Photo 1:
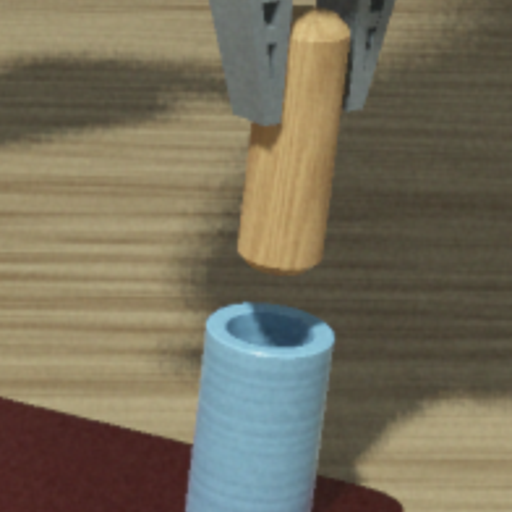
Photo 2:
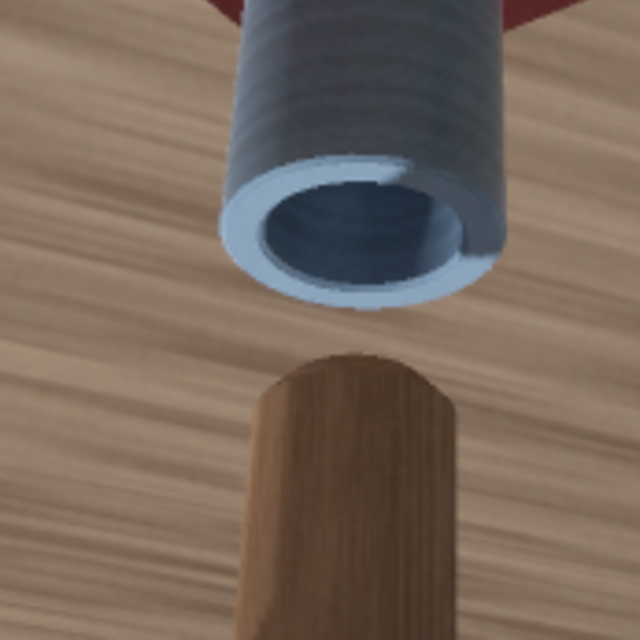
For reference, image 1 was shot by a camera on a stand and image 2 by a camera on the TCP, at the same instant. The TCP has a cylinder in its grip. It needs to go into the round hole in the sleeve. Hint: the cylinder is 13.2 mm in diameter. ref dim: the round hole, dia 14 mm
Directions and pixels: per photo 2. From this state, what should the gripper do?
It's lined up and straight, so push it straight in.
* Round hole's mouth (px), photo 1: (270, 328)
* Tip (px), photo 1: (278, 264)
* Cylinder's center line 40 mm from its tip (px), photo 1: (308, 15)
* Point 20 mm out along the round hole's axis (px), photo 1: (285, 209)
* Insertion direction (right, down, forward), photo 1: [-0.09, 0.90, 0.44]
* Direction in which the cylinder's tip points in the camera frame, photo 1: [-0.09, 0.90, 0.43]
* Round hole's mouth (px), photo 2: (363, 239)
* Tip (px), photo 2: (356, 387)
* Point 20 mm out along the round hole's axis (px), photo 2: (350, 529)
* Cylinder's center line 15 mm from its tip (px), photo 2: (345, 628)
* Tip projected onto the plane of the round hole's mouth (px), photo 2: (363, 239)
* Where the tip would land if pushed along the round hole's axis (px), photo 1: (270, 328)
